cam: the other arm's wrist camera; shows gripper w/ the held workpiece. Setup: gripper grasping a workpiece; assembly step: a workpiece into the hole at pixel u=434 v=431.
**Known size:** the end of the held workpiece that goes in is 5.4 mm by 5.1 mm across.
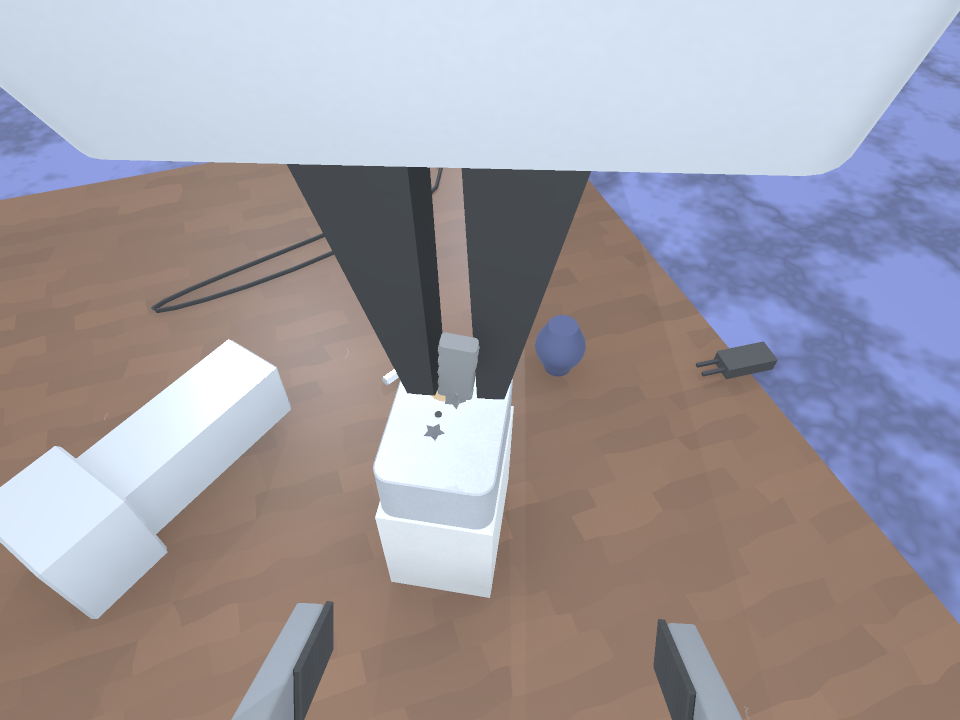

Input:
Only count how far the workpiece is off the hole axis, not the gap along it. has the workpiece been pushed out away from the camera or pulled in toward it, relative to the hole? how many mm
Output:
pushed out away from the camera, 1.3 mm
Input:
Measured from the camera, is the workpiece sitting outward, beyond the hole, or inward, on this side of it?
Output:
Outward
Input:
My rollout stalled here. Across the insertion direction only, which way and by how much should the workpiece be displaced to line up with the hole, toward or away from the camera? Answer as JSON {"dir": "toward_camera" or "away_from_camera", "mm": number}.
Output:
{"dir": "toward_camera", "mm": 1.3}
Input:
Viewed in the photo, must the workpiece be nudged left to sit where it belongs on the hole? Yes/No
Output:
Yes
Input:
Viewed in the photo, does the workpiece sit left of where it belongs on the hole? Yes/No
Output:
No
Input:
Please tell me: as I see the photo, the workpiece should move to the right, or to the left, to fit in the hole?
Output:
To the left
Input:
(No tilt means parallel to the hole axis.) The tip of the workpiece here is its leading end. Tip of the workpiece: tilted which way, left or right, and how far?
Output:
2° to the left
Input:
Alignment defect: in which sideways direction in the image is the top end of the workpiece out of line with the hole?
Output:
Right
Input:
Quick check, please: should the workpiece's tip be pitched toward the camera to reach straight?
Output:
Yes
